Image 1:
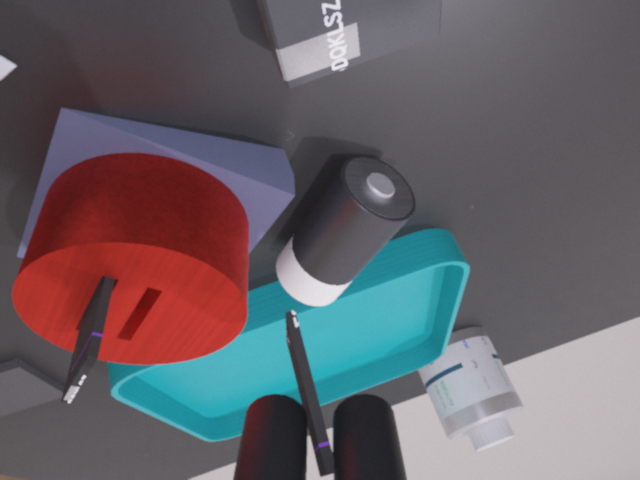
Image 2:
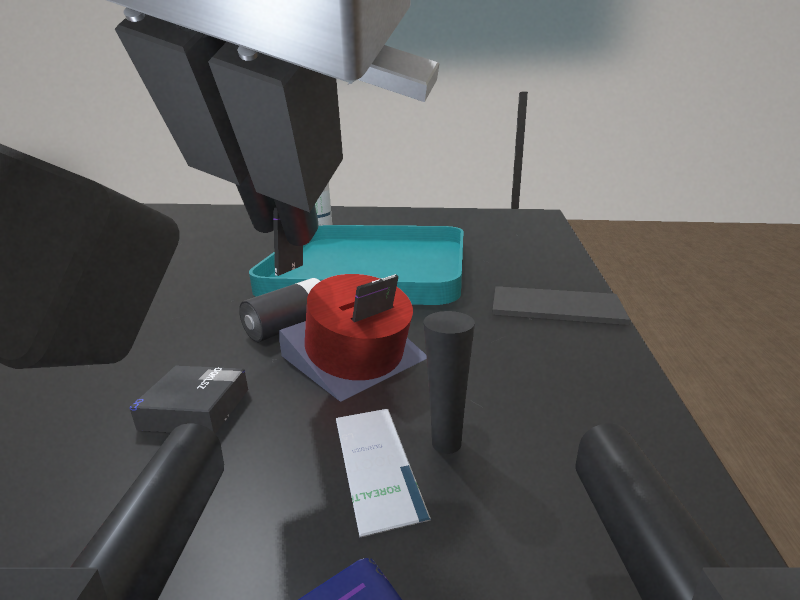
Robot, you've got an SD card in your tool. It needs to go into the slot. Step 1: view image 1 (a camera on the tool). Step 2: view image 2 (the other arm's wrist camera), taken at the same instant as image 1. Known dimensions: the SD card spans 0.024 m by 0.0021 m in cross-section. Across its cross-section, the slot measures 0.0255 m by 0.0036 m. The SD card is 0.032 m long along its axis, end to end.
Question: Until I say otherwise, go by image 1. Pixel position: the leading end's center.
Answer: (290, 326)

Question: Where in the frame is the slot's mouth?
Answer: (138, 315)

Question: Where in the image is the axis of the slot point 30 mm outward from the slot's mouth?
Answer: (117, 438)

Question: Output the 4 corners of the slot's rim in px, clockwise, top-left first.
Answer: (147, 287), (163, 290), (130, 340), (116, 338)

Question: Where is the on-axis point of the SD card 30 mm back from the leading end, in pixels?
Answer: (325, 464)

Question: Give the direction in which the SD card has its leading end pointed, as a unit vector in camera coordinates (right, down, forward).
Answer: [-0.26, -0.88, 0.39]

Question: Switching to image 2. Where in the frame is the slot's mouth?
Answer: (361, 301)

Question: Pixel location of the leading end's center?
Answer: (289, 270)

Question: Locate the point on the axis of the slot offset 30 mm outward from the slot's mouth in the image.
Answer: (368, 251)

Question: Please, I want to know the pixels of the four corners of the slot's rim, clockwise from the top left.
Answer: (338, 307), (378, 293), (382, 297), (342, 311)

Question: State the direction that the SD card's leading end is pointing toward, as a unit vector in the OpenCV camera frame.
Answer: [-0.06, 0.95, 0.30]

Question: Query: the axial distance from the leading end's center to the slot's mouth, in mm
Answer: 9.8 mm

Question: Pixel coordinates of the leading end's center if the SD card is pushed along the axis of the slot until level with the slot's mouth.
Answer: (289, 286)

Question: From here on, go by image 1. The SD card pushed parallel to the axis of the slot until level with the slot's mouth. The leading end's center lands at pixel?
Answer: (288, 291)

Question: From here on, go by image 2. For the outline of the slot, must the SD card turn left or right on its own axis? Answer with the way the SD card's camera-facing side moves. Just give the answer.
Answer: left

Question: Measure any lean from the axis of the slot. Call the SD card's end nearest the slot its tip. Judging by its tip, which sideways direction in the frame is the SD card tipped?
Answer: Right

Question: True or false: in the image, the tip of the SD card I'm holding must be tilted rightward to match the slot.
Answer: False

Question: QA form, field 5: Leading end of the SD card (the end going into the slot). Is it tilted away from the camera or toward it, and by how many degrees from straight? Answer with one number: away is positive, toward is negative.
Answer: -19°

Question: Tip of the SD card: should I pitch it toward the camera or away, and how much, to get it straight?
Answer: Away, 19°

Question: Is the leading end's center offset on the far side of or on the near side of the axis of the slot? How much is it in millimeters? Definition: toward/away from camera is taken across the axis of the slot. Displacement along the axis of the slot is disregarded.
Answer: far side, 8.1 mm

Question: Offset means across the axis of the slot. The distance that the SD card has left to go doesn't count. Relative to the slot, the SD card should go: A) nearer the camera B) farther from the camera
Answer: A

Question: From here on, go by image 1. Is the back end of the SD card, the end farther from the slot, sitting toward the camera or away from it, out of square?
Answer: Away from it
